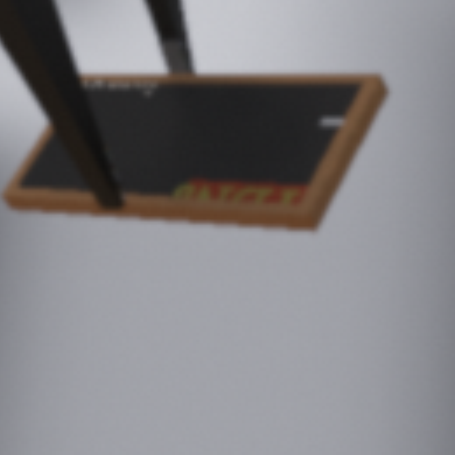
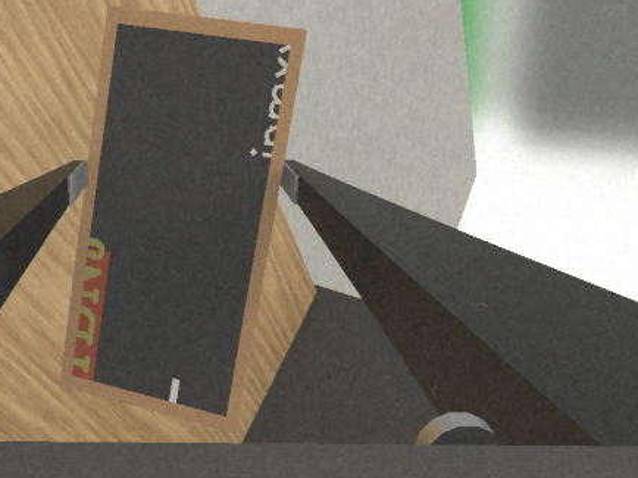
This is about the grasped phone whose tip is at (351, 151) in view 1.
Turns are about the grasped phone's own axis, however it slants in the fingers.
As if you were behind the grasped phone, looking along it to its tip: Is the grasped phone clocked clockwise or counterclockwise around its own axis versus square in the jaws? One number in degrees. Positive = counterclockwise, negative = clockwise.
-11
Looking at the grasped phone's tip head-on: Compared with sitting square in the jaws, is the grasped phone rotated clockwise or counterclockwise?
counterclockwise
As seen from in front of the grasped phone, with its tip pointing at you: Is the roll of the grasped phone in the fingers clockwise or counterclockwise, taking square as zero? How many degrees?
11° counterclockwise
